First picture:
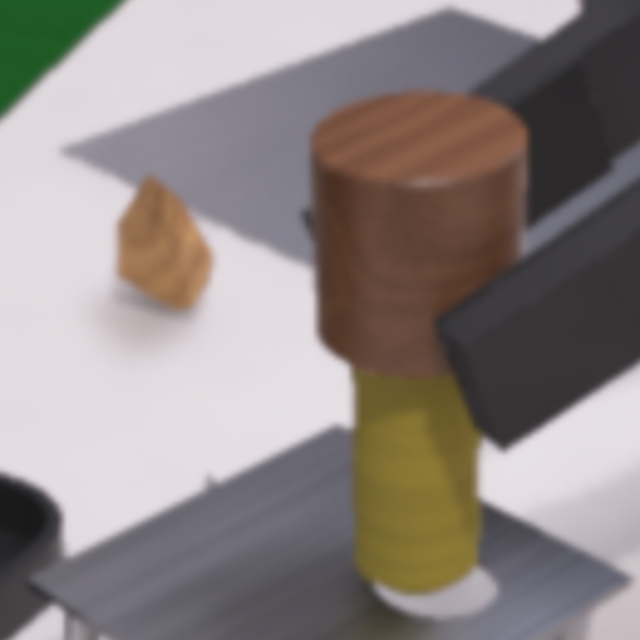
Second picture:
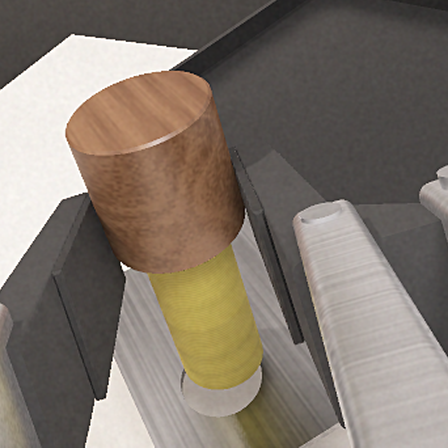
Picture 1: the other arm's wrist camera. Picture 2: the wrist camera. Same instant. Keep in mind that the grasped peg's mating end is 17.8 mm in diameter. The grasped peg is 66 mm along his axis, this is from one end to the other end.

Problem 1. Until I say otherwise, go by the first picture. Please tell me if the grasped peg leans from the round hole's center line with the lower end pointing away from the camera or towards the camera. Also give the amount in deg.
away, 1 deg

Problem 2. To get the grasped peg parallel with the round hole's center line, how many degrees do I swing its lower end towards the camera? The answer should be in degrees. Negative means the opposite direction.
1

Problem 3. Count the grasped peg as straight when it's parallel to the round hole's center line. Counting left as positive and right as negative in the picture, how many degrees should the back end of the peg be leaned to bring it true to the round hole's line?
-4°

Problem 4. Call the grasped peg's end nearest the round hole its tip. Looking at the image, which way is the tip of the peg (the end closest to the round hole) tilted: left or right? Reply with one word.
right

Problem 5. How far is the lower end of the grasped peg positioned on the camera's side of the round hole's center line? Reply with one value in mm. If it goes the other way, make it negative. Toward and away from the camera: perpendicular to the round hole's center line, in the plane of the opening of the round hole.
-0.2
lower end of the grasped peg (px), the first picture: [415, 566]
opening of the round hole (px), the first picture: [436, 580]
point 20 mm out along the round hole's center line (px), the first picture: [447, 461]
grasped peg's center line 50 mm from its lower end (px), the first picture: [417, 250]
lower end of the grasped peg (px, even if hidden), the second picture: [224, 360]
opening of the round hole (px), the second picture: [220, 377]
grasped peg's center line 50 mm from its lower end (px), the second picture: [161, 178]
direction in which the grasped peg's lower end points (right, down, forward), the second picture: [0.29, 0.85, 0.43]
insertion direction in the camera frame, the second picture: [0.30, 0.81, 0.50]
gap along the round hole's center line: 1.9 mm
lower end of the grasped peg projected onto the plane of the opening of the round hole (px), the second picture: [226, 365]
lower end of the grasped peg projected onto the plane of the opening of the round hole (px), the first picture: [414, 578]
